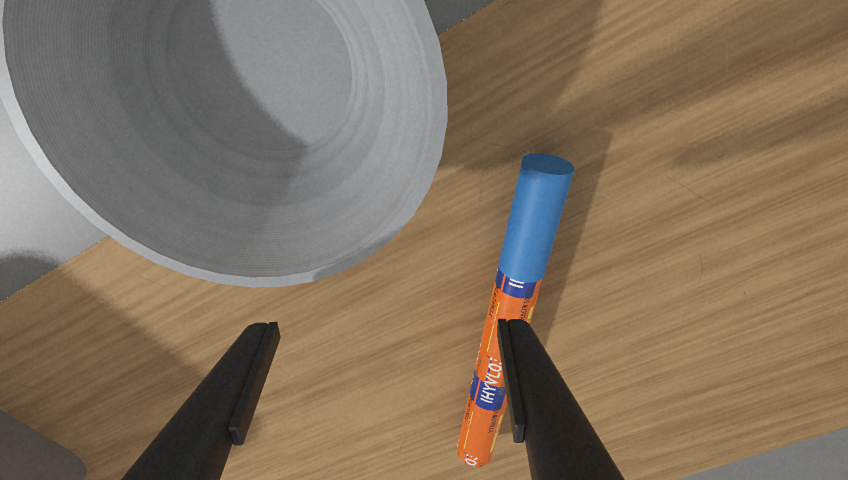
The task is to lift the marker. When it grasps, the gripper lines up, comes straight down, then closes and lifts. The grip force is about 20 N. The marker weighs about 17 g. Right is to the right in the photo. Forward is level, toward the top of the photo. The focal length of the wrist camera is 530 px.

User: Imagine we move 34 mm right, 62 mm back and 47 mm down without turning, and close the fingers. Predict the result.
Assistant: It's held firmly, and lifts cleanly.
